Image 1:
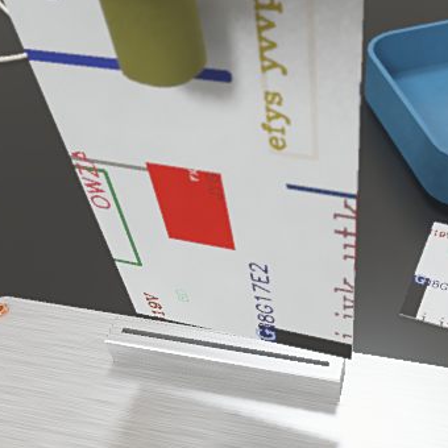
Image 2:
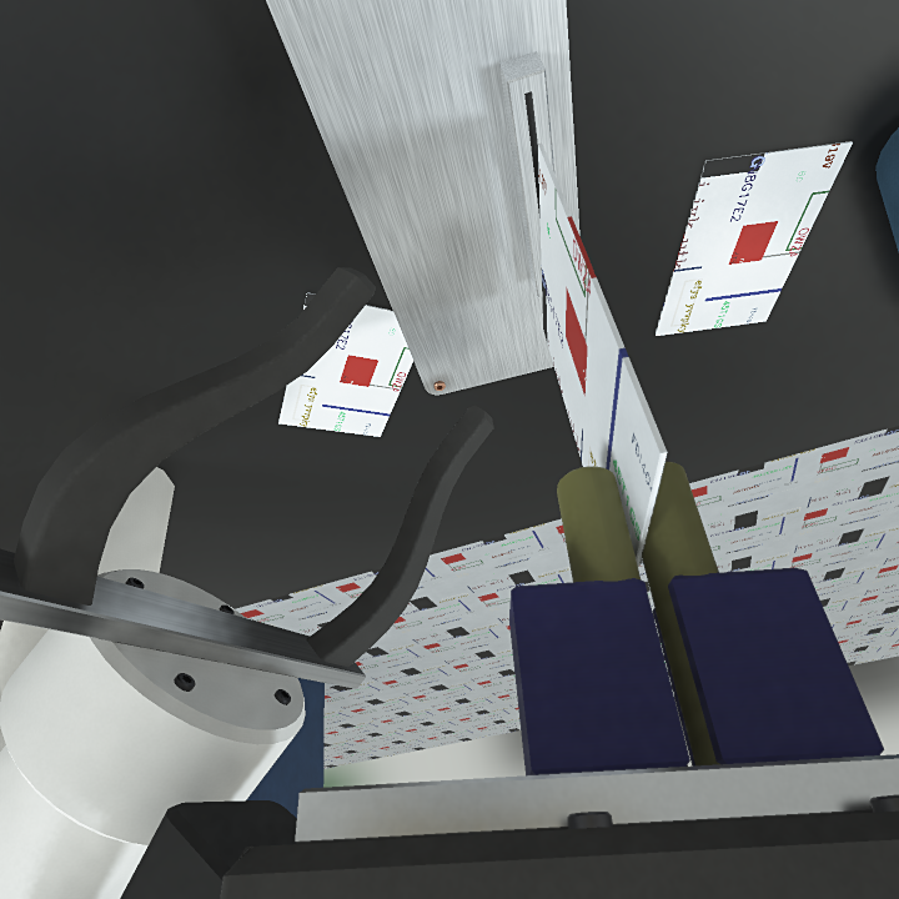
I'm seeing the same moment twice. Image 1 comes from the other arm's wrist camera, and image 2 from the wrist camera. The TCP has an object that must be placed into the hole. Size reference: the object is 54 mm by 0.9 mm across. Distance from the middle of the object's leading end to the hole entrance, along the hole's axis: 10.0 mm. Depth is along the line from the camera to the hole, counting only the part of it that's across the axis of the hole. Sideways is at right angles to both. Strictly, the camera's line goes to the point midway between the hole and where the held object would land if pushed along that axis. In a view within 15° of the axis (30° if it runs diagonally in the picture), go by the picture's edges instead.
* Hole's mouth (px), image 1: [222, 346]
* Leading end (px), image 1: [239, 334]
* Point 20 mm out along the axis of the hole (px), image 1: [212, 295]
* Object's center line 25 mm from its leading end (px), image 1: [224, 261]
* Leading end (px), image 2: [542, 248]
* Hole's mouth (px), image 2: [541, 203]
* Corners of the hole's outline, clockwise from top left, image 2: [524, 96], [532, 94], [553, 283], [547, 284]
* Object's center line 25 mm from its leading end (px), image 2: [563, 312]
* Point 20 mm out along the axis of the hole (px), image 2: [558, 250]
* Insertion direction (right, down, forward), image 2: [-0.11, -0.80, 0.59]
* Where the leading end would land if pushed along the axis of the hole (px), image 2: [534, 226]
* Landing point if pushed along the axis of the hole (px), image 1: [243, 358]
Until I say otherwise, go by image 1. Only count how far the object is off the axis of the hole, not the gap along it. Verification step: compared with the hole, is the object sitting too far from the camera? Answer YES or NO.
NO
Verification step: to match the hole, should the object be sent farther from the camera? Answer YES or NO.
YES
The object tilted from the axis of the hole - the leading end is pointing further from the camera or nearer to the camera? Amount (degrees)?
0°
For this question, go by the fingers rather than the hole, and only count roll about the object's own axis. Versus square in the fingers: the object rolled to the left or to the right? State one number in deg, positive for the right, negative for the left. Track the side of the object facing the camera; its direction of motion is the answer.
+5
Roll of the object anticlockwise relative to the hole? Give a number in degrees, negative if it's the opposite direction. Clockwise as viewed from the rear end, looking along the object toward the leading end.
-5
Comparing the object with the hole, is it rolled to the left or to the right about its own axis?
Left
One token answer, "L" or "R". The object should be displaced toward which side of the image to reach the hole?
L
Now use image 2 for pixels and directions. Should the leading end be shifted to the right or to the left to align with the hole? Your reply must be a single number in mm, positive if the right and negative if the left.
+3.5
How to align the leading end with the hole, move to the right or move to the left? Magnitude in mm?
Right, 3.5 mm
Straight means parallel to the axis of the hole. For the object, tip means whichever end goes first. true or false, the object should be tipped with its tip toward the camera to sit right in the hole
true
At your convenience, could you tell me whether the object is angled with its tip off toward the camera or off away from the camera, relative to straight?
Away
